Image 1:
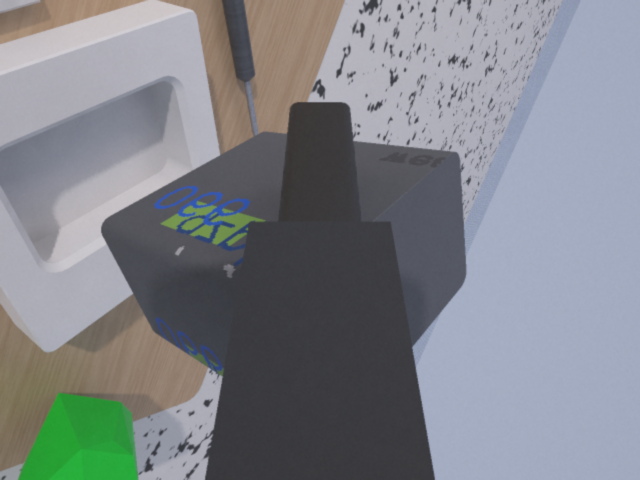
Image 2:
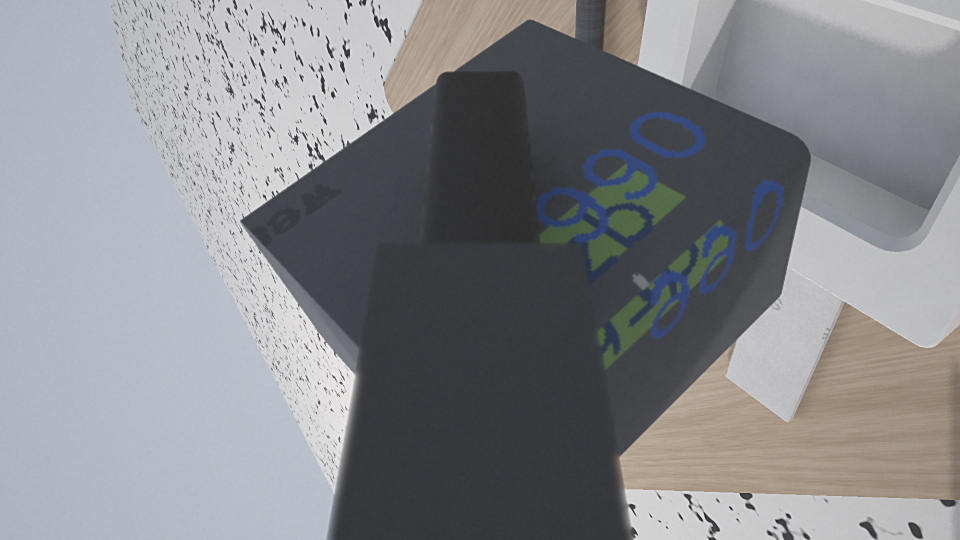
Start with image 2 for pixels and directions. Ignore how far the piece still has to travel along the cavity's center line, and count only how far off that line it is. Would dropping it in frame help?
Yes
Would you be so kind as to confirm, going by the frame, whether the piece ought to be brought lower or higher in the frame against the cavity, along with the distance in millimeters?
Lower, 2.2 mm
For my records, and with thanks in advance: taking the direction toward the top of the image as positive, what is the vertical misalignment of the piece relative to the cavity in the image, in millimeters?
+2.2 mm
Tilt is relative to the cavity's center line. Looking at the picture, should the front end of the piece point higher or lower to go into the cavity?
lower
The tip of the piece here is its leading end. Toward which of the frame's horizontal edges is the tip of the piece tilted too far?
Toward the top edge
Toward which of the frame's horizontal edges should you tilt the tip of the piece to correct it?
Toward the bottom edge
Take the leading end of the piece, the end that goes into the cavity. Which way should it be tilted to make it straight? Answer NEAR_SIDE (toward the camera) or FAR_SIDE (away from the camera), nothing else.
FAR_SIDE
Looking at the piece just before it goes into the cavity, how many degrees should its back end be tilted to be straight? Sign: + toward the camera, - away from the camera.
+9.1°
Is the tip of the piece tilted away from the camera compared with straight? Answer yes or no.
no
